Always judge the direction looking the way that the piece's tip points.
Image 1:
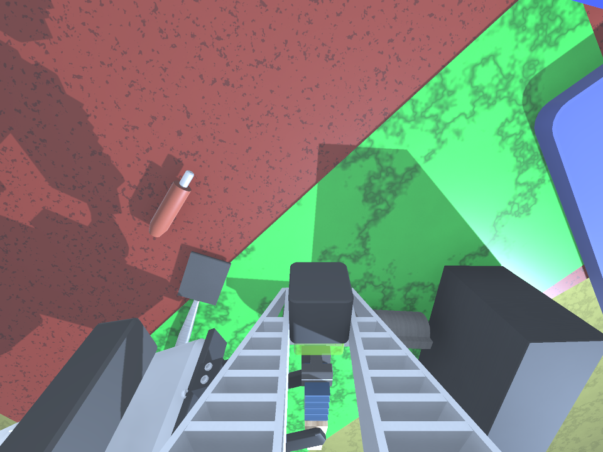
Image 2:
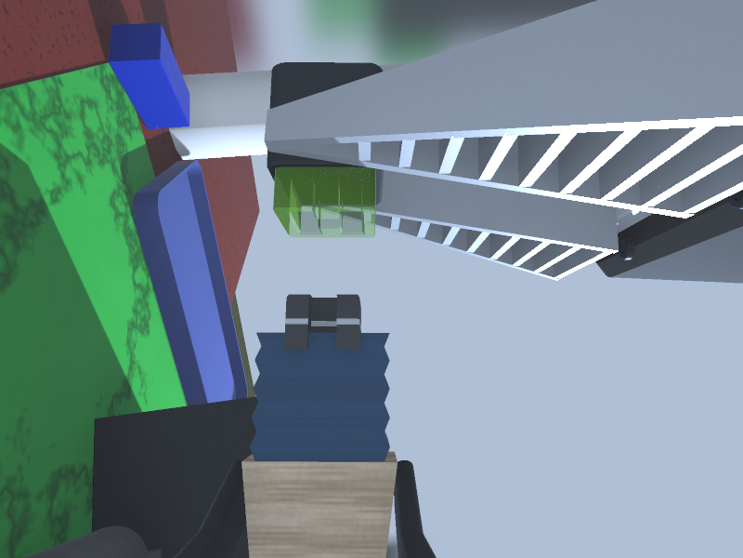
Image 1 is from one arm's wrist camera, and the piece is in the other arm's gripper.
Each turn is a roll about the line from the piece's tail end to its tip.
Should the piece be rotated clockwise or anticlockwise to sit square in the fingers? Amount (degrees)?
0°
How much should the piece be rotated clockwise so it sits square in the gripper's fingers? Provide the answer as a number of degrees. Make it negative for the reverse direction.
0
